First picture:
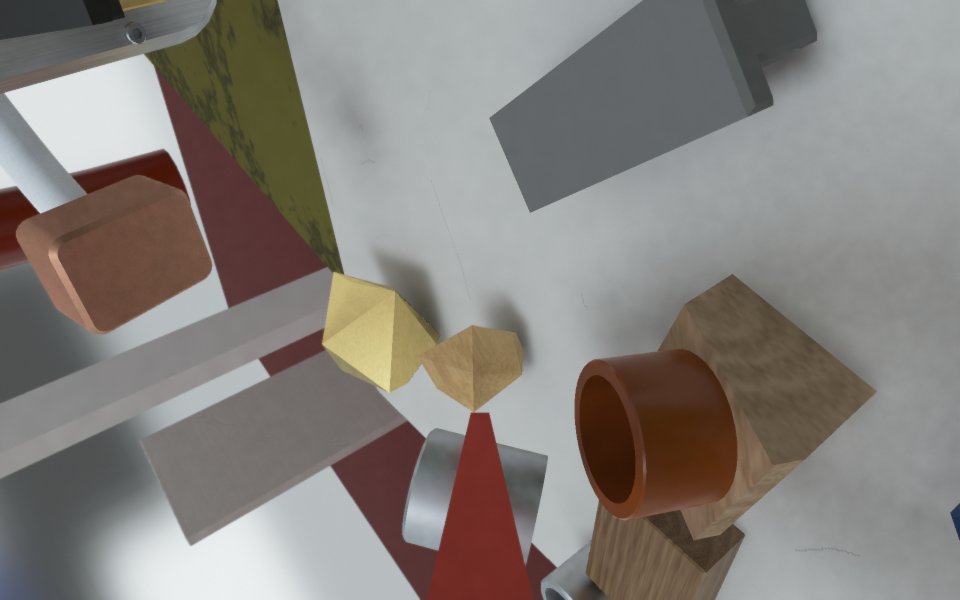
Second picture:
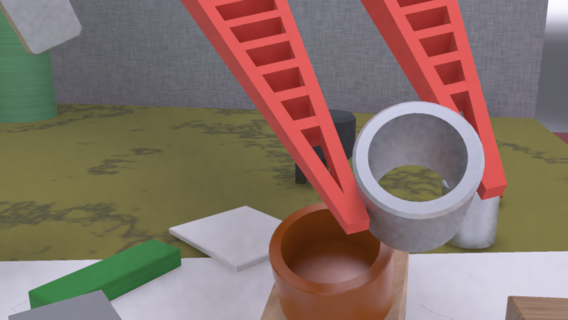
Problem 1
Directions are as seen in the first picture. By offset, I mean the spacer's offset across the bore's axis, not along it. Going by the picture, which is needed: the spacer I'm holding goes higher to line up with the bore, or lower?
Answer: higher
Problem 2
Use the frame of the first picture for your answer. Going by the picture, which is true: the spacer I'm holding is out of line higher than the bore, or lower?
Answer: lower
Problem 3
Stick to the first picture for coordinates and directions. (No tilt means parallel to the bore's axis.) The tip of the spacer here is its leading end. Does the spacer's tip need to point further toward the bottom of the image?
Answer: No
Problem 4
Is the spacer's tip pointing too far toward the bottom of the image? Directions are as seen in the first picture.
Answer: Yes
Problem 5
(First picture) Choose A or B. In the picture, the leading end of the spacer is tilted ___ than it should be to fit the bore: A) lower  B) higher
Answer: A
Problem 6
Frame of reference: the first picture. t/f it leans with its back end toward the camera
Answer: false
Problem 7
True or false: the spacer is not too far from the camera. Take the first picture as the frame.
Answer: False
